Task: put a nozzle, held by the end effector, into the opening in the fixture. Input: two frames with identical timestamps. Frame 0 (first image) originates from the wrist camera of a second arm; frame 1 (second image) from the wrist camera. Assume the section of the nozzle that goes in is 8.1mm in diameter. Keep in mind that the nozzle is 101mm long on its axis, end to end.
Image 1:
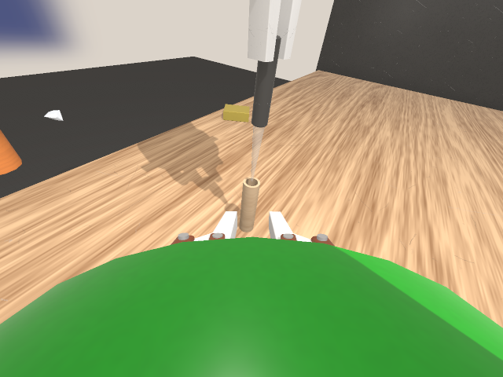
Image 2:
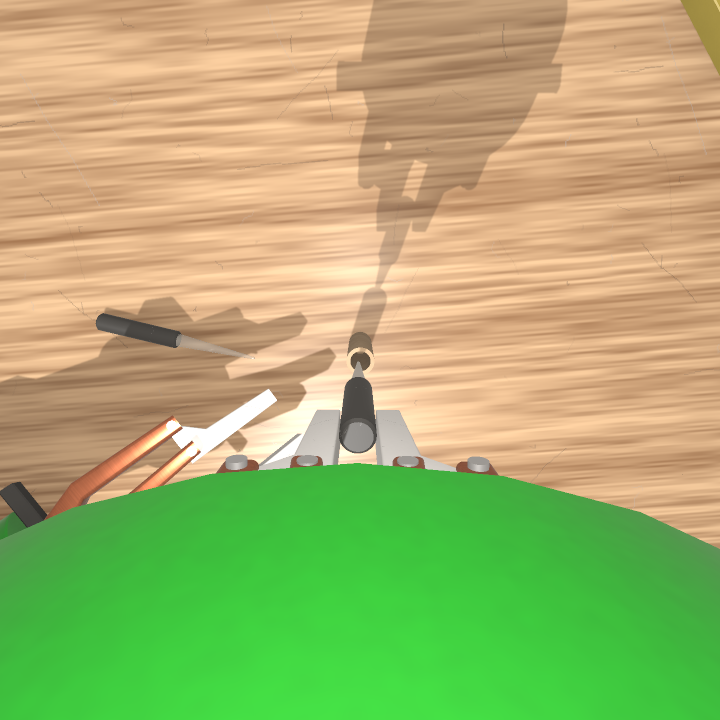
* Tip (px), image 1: [251, 180]
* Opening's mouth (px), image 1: [251, 182]
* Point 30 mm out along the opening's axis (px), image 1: [255, 151]
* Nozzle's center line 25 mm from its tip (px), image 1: [255, 155]
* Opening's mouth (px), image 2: [360, 361]
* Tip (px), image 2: [358, 363]
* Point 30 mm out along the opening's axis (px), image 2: [360, 374]
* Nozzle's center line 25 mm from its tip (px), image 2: [358, 374]
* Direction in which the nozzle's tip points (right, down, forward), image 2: [0.00, -0.21, 0.98]
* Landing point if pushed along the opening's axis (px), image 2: [358, 362]
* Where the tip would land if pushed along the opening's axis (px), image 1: [251, 182]
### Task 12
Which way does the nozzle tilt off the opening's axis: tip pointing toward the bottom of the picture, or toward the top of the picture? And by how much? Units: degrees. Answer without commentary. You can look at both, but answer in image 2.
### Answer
1 degree up
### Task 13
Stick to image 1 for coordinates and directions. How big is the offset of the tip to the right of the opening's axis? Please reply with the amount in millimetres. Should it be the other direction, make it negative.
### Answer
-0.2
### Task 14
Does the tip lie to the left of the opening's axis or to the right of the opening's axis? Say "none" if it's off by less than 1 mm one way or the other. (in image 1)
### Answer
none
